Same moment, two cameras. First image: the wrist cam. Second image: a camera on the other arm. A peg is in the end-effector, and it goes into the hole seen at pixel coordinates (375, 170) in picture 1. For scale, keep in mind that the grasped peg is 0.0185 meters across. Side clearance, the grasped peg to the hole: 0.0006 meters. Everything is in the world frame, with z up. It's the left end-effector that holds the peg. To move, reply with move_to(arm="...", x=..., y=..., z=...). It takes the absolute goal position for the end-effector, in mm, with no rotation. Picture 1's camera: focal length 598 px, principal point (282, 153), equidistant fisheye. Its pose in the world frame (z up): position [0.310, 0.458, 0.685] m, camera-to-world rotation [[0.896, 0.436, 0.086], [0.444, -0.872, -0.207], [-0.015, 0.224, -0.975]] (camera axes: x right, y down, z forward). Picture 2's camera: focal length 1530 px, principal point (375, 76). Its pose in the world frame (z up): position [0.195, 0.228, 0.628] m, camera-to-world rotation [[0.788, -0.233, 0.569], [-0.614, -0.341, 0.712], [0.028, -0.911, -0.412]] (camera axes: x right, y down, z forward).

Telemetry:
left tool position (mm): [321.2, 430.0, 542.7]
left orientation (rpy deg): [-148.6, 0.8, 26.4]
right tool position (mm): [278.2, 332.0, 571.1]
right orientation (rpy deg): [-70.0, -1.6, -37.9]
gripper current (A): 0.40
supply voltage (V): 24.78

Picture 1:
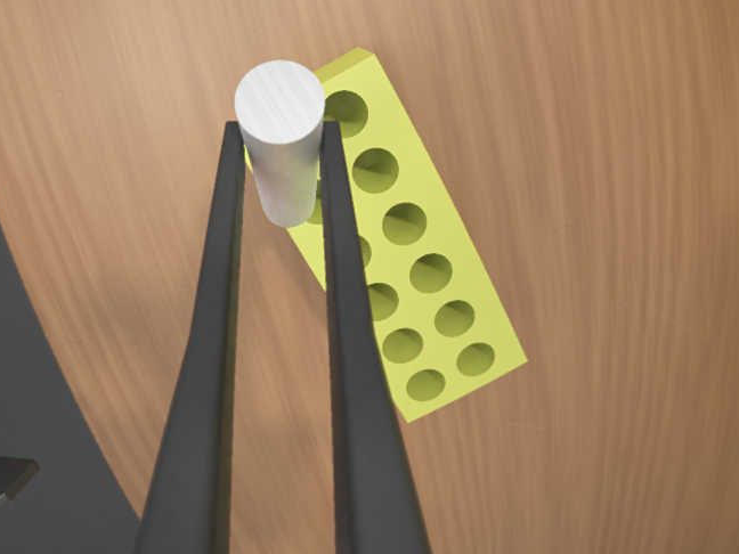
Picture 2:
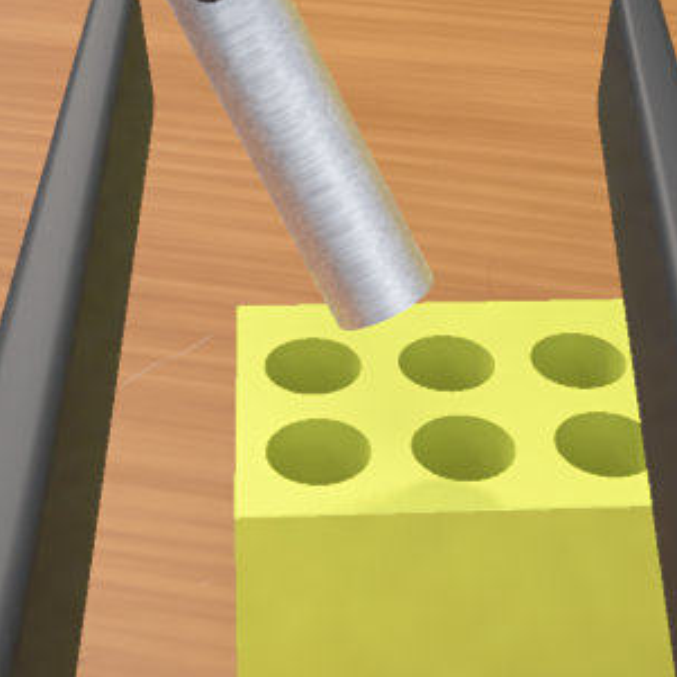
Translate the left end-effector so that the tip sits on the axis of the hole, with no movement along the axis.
move_to(arm="left", x=352.0, y=447.6, z=542.7)

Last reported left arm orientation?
[-148.6, 0.8, 26.4]
